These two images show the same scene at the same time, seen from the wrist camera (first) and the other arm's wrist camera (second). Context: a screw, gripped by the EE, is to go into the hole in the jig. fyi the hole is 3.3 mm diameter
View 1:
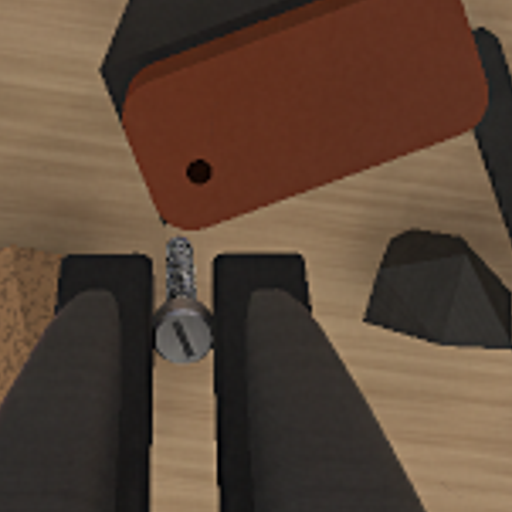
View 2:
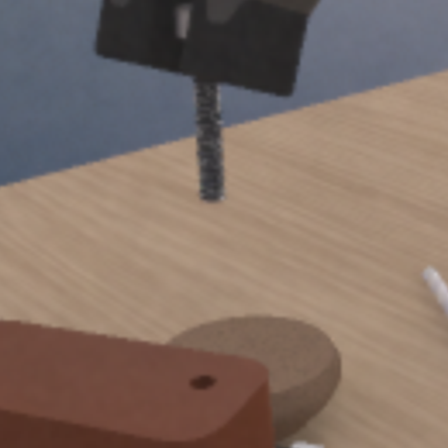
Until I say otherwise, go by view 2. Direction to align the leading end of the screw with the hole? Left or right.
left
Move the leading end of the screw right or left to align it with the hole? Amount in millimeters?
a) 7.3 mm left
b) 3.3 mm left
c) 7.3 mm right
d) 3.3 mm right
b
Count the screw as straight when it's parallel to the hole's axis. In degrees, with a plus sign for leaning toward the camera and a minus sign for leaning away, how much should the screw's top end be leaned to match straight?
+3°
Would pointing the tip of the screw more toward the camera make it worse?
Yes
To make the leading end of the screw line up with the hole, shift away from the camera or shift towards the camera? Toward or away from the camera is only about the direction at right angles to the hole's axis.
away
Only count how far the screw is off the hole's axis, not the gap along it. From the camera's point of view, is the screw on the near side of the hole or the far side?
The near side.
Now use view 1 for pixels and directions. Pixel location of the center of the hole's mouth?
(199, 172)
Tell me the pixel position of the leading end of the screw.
(179, 248)
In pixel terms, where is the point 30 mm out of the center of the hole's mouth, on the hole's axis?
(204, 252)
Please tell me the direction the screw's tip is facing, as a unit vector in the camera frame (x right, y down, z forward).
[-0.03, -0.36, 0.93]
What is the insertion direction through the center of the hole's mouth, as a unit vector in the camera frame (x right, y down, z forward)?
[-0.01, -0.29, 0.96]
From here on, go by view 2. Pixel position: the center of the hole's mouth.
(202, 382)
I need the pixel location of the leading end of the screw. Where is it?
(212, 199)
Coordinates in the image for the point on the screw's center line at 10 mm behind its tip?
(207, 106)
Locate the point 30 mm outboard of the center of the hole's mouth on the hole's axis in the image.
(174, 134)
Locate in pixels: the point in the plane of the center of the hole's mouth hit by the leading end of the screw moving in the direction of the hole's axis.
(230, 382)
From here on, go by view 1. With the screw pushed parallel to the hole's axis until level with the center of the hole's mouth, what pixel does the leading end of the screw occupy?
(179, 188)
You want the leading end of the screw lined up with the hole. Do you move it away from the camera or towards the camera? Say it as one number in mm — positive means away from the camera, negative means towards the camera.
-2.1
